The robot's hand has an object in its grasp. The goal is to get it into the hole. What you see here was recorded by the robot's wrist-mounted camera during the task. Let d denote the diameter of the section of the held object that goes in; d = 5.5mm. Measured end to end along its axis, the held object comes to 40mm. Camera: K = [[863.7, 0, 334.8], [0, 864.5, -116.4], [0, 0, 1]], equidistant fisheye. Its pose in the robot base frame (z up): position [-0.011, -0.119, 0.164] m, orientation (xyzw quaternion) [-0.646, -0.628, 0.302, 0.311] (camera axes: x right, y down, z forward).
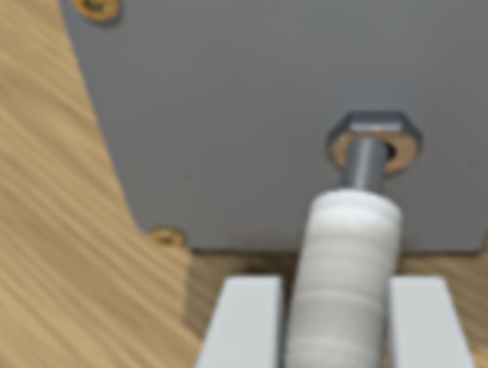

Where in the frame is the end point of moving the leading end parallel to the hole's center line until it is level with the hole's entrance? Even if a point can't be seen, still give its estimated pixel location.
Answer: (368,141)

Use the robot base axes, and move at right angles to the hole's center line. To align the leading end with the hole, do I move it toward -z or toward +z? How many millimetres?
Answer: -z, 2.6 mm

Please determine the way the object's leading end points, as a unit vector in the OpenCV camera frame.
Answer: [0.16, -0.62, 0.77]

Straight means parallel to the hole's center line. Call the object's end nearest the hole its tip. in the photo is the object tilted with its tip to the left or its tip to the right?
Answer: right

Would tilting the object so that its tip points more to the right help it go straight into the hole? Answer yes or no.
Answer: no

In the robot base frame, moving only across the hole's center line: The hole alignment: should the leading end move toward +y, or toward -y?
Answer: +y

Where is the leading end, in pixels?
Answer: (368,144)

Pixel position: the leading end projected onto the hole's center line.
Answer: (374,155)

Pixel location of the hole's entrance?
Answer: (374,152)

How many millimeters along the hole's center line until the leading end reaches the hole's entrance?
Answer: 0.4 mm

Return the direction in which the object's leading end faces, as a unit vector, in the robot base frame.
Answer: [-0.98, 0.19, 0.01]

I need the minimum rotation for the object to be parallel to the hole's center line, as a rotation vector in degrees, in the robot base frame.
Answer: [0, 0, 9]

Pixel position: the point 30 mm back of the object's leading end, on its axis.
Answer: (332,351)

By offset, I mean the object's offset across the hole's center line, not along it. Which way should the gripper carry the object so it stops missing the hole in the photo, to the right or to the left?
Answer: It should carry it to the right.

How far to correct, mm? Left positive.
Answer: -0.8 mm
